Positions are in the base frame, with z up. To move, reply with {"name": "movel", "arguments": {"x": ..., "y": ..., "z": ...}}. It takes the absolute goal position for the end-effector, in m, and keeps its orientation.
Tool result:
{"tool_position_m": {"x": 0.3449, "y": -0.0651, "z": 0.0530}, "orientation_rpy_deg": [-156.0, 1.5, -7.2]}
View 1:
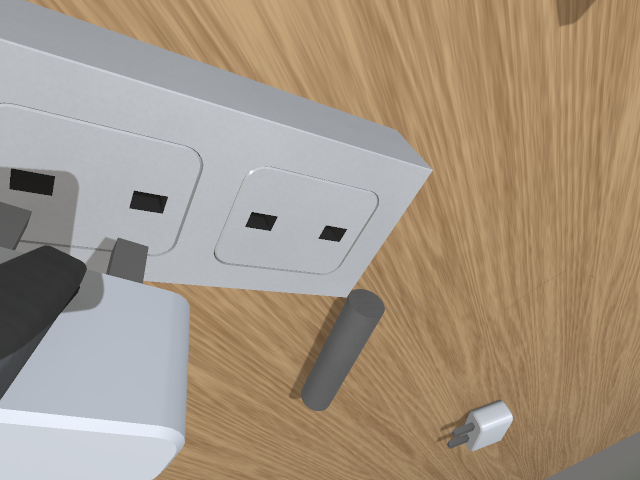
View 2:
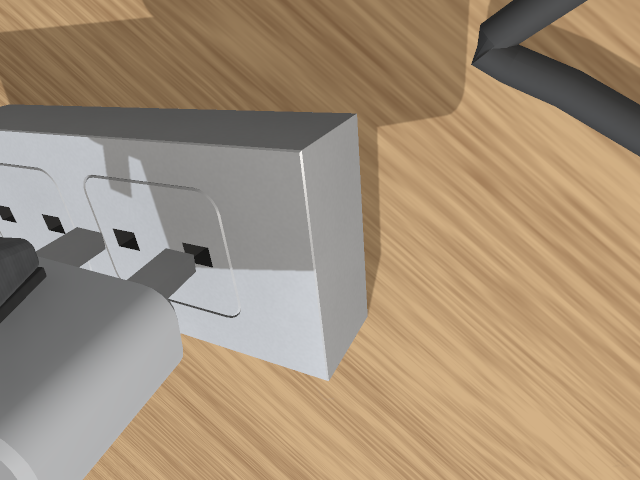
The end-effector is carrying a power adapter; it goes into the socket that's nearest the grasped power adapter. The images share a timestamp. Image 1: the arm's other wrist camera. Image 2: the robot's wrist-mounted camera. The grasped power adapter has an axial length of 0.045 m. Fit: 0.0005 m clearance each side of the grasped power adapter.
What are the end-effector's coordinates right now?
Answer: {"x": 0.3449, "y": -0.0651, "z": 0.0530}

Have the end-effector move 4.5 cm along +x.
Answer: {"name": "movel", "arguments": {"x": 0.3899, "y": -0.0651, "z": 0.0530}}

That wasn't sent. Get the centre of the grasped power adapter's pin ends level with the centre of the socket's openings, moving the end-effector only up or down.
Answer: {"name": "movel", "arguments": {"x": 0.3449, "y": -0.0651, "z": 0.0455}}
